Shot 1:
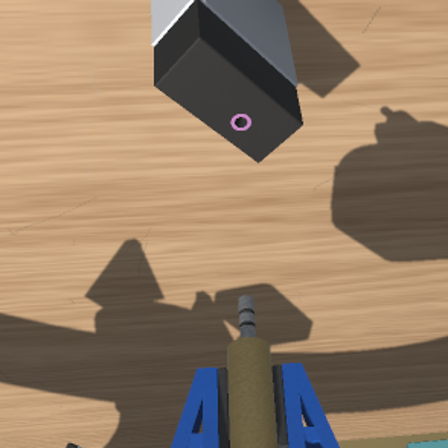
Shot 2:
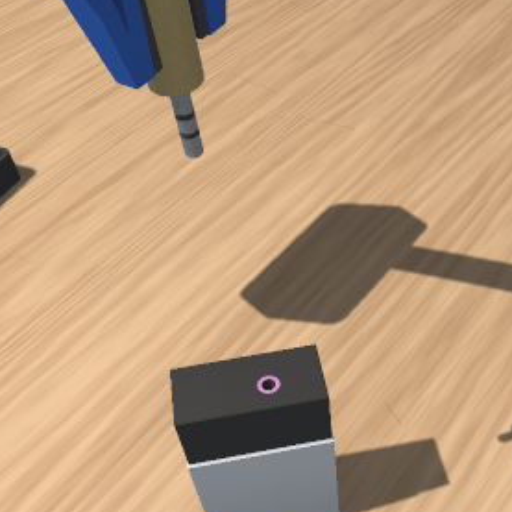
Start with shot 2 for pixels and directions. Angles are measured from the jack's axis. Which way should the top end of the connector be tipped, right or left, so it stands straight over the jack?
It should be tipped right.
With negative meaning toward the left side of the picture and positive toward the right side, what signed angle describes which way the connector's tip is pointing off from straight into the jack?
+2°
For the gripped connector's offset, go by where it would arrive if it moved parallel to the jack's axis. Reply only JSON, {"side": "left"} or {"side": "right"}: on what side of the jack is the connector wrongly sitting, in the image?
{"side": "left"}
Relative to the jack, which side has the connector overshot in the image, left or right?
Left
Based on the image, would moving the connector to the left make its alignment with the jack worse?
Yes
